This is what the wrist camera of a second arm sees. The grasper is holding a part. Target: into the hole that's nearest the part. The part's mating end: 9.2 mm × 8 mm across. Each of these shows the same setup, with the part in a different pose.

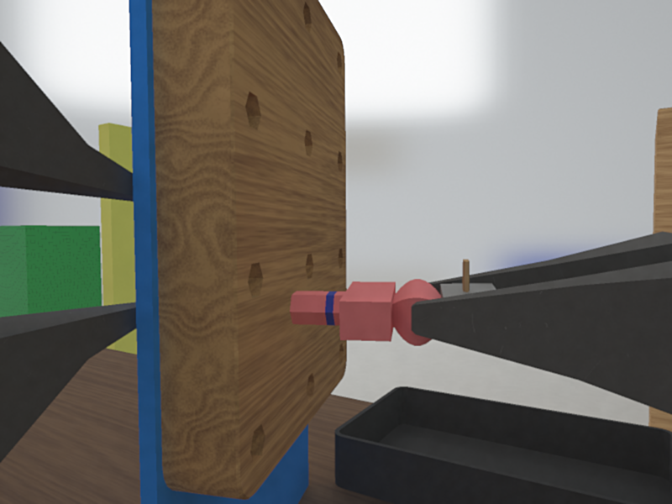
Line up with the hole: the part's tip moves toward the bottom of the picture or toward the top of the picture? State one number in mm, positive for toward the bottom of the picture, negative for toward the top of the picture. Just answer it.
-7
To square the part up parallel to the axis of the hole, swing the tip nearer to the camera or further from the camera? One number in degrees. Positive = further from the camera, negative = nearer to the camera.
4
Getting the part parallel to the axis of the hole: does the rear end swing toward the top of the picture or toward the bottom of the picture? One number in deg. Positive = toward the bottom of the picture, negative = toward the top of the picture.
1
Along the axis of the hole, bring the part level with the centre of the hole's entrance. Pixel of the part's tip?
(255, 306)
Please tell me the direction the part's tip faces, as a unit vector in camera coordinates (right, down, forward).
[-0.99, 0.00, 0.17]
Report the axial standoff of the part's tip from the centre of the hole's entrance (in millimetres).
11 mm

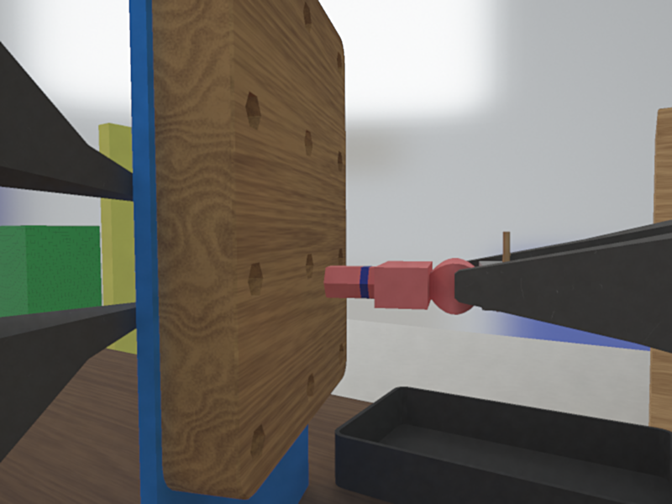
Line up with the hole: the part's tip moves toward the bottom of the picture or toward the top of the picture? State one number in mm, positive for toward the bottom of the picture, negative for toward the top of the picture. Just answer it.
0
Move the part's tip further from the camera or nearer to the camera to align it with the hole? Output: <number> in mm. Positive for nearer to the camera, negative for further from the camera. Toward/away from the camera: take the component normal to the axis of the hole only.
0
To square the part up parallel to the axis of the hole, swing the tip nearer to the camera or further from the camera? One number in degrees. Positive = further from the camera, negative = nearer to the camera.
0
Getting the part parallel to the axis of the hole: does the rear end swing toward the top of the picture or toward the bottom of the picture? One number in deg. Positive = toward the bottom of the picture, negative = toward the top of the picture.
0
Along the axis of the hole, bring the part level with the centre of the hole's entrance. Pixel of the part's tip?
(255, 280)
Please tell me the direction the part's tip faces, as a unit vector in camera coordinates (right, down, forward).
[-0.97, 0.00, 0.24]
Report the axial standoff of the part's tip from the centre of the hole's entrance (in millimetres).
20 mm

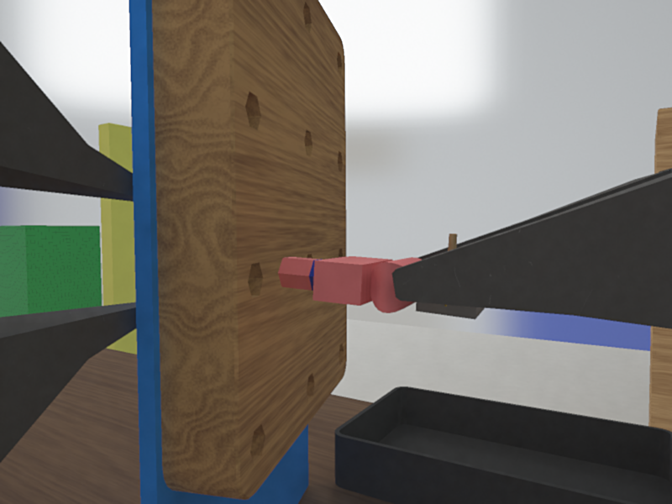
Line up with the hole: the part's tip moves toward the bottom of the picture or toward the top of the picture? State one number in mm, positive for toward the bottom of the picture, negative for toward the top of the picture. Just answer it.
2
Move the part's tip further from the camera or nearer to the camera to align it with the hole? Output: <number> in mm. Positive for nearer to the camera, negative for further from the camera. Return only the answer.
2
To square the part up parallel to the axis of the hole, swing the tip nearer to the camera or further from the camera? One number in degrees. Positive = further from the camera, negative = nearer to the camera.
-9
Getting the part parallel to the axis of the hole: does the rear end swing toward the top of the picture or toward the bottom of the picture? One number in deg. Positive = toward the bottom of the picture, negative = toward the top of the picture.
-4
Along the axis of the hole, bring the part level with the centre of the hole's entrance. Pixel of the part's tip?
(259, 271)
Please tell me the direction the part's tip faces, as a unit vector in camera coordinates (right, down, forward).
[-0.92, -0.07, 0.40]
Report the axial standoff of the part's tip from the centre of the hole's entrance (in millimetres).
8 mm

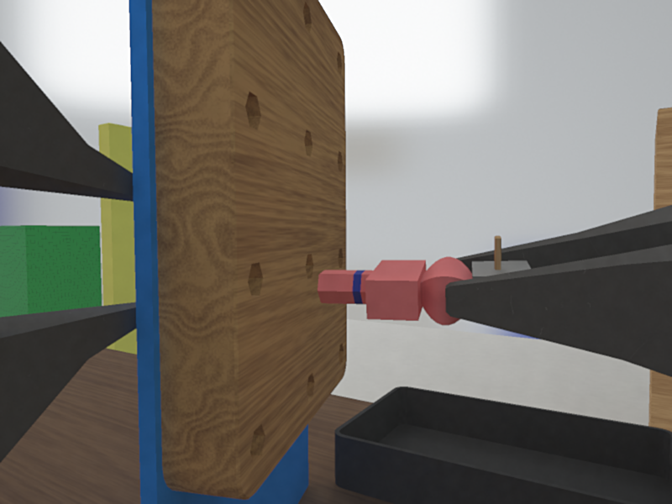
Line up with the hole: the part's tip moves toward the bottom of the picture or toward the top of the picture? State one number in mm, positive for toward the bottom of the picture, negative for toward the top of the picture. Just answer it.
-1
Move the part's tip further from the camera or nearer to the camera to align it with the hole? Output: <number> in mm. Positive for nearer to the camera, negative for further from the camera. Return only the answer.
1
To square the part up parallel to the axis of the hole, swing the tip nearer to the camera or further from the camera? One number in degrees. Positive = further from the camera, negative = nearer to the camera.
-1
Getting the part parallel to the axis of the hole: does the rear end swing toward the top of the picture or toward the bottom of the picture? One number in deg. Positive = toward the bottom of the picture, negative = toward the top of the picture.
0
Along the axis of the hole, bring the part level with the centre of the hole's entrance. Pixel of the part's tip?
(257, 285)
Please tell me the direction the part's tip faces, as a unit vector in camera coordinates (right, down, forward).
[-0.97, 0.00, 0.26]
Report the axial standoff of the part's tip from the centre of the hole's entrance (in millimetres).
19 mm

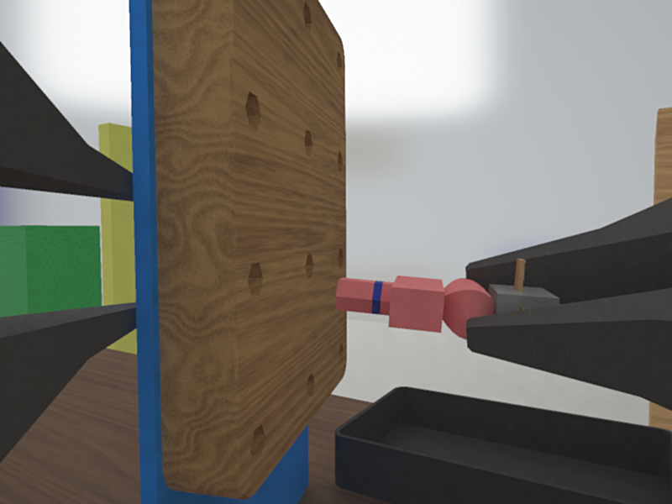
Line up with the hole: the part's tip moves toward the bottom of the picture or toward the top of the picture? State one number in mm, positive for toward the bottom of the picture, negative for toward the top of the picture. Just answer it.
-3
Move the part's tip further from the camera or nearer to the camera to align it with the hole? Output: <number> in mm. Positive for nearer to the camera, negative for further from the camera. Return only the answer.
1
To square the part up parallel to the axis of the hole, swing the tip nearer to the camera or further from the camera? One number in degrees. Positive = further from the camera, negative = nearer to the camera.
4
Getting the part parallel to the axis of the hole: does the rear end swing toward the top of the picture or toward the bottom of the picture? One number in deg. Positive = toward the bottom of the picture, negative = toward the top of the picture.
-4
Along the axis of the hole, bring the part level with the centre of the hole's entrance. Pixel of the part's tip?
(256, 291)
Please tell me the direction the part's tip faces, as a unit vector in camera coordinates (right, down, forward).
[-0.98, -0.08, 0.18]
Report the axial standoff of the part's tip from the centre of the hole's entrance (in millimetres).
23 mm

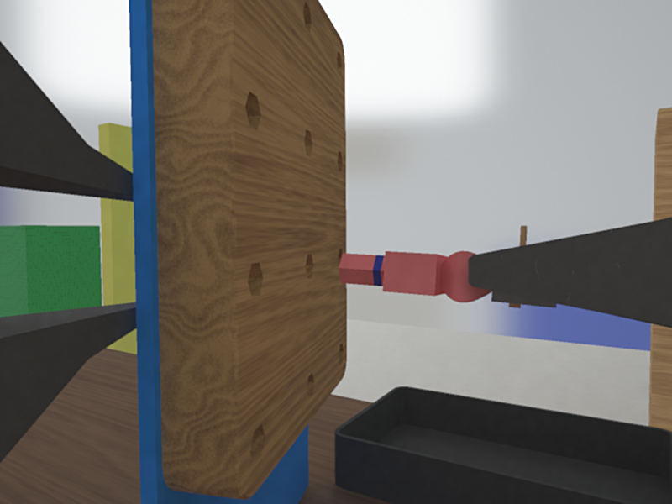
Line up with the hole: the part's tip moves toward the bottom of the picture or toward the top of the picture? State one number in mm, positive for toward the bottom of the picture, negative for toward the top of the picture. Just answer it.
4
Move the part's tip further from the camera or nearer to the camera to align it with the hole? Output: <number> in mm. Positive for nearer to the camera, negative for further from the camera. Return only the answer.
4
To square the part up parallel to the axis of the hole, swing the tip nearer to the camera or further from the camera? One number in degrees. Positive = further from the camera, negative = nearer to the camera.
-7
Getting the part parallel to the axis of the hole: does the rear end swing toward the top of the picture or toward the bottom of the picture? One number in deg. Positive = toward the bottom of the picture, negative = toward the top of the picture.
-3
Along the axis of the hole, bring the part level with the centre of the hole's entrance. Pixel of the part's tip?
(261, 267)
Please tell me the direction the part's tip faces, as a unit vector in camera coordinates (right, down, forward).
[-0.93, -0.05, 0.36]
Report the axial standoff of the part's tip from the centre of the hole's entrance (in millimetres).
24 mm

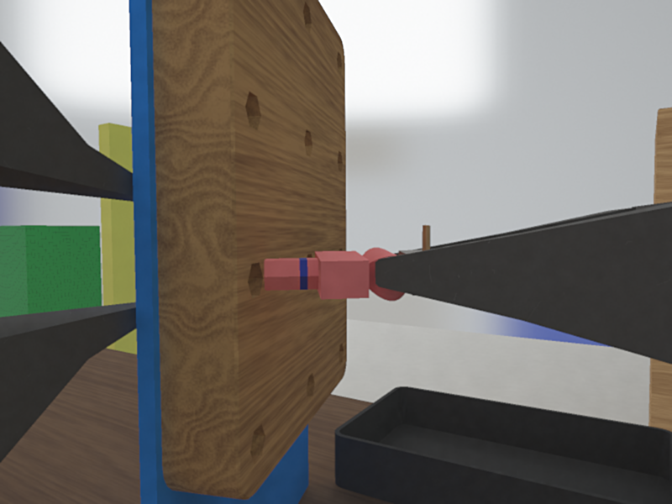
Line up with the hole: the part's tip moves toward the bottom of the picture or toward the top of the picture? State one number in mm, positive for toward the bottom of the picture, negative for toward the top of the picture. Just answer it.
2
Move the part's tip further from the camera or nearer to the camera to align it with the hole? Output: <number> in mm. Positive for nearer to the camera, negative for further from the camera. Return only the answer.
-1
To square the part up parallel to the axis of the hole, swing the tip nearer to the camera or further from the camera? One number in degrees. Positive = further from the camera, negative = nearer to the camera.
20
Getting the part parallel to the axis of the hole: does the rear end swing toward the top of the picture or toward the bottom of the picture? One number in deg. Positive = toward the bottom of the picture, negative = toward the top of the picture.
2
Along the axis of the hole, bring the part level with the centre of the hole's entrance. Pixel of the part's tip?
(254, 274)
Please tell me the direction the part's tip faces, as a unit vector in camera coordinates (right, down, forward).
[-0.99, 0.01, -0.10]
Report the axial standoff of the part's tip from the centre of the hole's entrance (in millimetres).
3 mm

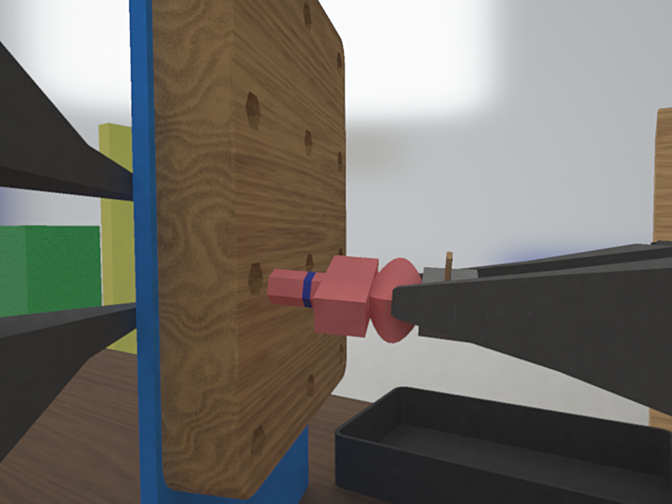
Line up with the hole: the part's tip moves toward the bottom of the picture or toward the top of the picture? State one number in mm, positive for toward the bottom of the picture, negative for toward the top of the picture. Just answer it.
-2
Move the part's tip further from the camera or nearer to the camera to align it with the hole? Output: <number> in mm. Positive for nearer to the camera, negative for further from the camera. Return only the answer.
-4
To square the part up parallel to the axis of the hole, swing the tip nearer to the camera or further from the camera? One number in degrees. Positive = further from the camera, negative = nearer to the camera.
3
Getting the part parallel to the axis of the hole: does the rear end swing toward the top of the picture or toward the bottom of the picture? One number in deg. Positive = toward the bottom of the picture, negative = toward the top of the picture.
-4
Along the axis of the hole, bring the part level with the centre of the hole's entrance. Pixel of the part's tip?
(250, 285)
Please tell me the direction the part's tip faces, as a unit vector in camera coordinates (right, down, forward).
[-0.98, -0.08, 0.19]
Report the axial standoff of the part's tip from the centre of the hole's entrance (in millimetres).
6 mm
